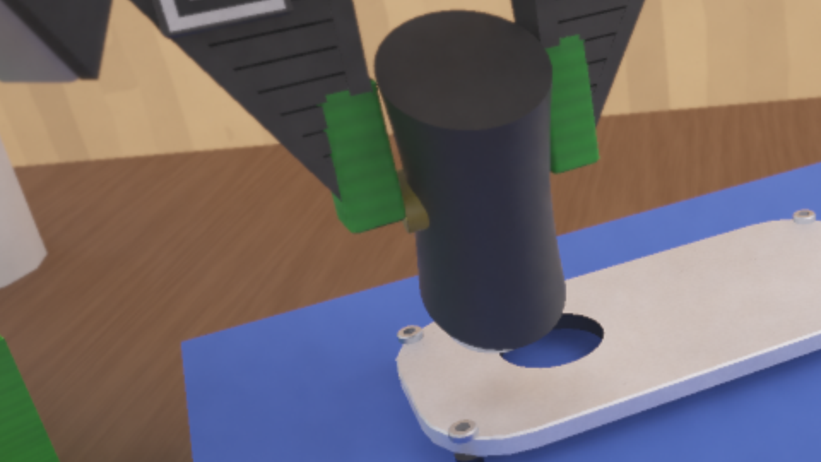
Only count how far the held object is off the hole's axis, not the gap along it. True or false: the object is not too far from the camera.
True
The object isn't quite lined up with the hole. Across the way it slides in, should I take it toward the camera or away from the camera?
away
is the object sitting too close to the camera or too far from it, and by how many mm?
too close to the camera, 8 mm
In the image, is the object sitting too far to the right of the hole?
No
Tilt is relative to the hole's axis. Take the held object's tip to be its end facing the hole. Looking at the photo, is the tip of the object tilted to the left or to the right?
To the left.
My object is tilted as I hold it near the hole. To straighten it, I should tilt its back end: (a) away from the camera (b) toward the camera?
a
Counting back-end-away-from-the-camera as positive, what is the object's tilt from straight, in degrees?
-19 degrees
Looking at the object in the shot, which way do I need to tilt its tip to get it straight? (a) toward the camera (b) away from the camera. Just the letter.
a
